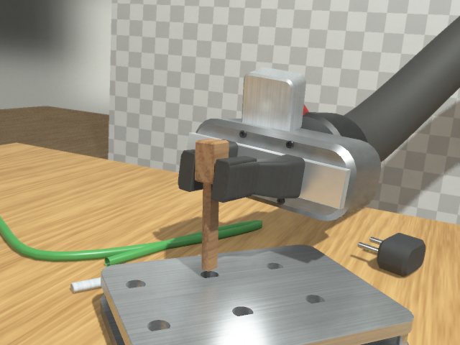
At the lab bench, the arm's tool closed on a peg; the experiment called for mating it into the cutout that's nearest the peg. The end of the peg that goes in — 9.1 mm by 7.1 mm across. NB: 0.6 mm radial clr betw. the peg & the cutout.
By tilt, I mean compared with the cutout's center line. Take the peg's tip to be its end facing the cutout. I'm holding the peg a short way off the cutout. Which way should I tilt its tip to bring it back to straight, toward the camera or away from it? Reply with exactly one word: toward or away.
away
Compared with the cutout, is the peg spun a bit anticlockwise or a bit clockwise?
anticlockwise
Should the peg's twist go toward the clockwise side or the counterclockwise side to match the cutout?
clockwise
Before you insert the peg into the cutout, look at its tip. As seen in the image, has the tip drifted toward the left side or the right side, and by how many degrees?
The right side, 3 degrees
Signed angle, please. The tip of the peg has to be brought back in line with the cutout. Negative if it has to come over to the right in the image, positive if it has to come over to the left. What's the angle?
3°
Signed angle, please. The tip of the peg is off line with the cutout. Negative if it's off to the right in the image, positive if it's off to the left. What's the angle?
-3°
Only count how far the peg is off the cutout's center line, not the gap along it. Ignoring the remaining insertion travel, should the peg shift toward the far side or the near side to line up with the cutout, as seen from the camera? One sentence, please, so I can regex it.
It should shift toward the far side.
